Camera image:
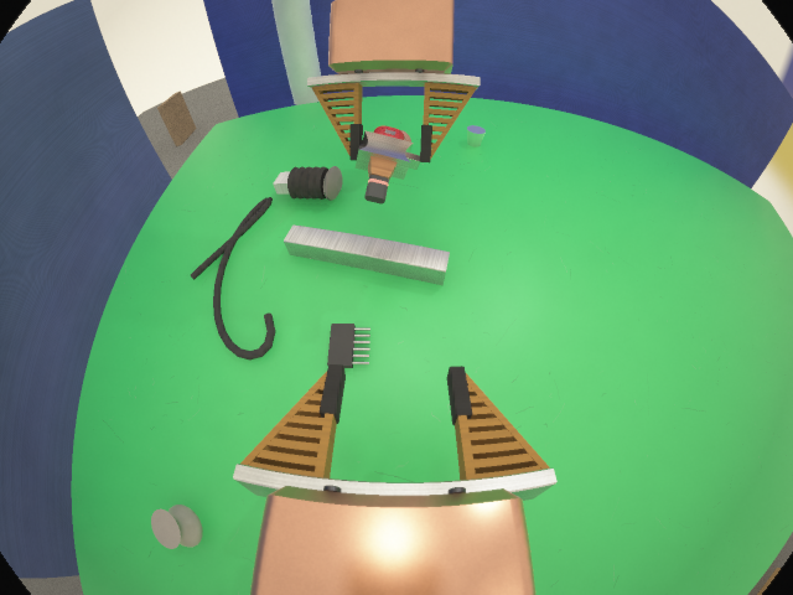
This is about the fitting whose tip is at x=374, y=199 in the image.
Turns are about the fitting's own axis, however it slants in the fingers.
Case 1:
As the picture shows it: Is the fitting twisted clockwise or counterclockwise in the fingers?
Clockwise
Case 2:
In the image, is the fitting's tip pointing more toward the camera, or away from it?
Toward
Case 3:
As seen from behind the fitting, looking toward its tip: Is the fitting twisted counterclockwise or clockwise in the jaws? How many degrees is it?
17° counterclockwise
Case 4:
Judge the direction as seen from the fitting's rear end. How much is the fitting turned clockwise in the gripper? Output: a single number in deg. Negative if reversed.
-17
